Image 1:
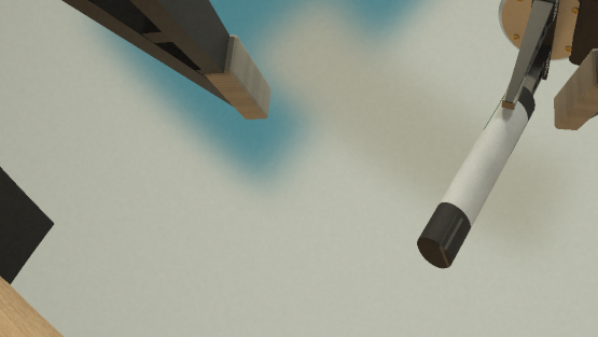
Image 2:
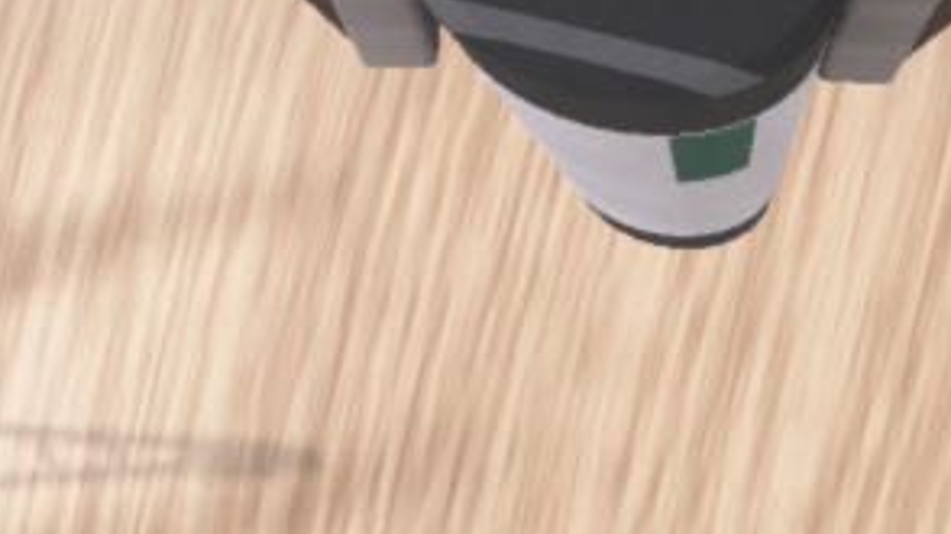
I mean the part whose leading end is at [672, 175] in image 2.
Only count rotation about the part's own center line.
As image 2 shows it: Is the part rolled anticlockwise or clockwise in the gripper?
clockwise

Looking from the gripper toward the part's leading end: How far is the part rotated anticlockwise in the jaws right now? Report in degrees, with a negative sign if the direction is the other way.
-13

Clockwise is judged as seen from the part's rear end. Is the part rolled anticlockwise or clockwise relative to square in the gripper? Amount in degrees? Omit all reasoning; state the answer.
clockwise, 13°

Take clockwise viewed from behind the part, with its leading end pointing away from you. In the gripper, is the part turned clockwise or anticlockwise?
clockwise
